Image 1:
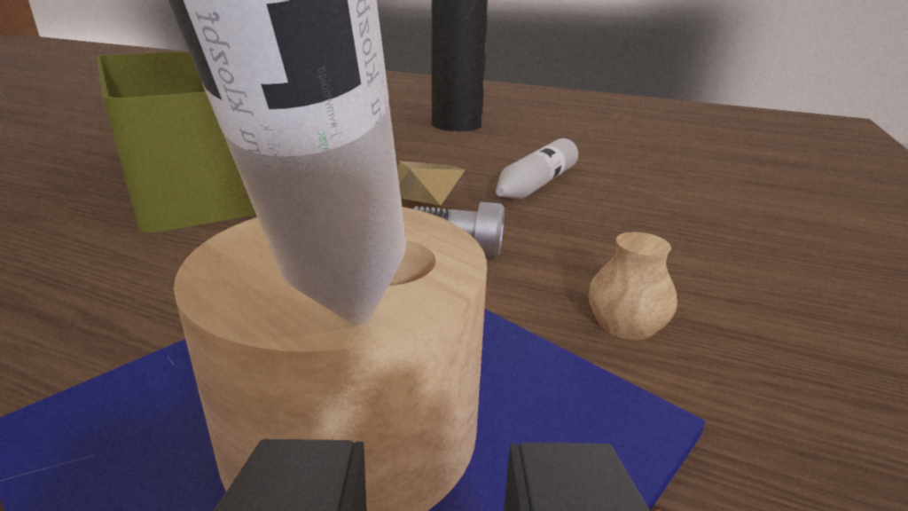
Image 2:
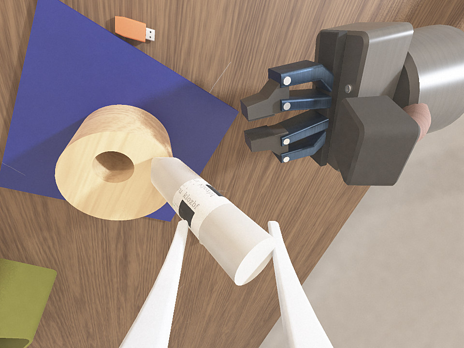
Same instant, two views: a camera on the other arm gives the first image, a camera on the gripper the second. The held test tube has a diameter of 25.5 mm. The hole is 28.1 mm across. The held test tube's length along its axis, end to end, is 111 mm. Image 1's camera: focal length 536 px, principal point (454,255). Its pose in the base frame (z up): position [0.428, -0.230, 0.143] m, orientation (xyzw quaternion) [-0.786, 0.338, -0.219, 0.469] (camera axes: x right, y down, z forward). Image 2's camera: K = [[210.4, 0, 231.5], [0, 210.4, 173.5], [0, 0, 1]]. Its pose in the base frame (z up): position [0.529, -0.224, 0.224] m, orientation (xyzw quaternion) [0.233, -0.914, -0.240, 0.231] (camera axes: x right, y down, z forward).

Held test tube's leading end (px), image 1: (359,313)
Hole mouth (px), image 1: (386,260)
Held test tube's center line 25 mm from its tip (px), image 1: (340,240)
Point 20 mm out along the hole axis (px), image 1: (384,194)
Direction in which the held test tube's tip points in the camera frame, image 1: [0.02, 0.66, 0.75]
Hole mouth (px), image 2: (113,167)
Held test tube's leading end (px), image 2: (155,160)
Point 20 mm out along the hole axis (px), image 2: (110,183)
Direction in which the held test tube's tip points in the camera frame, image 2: [-0.63, -0.44, 0.64]
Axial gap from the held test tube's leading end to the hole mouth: 2.2 mm
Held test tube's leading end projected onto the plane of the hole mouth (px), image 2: (155,159)
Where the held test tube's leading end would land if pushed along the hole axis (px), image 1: (359,321)

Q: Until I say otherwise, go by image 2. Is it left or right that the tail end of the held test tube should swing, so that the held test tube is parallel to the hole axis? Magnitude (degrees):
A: 20° left

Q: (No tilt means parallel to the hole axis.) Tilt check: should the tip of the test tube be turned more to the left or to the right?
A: right

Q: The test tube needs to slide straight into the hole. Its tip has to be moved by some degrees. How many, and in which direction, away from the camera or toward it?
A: 7 degrees, toward the camera.

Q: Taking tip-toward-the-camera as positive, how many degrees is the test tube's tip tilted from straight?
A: -7 degrees

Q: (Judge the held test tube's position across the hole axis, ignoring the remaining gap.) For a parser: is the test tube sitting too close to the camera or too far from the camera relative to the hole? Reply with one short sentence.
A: It is too close to the camera.

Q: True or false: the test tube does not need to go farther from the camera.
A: False

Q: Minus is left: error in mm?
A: 28.4 mm

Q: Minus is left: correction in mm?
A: -28.4 mm

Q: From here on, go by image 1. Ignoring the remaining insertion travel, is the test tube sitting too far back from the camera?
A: No.

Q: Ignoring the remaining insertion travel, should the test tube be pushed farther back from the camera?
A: Yes.
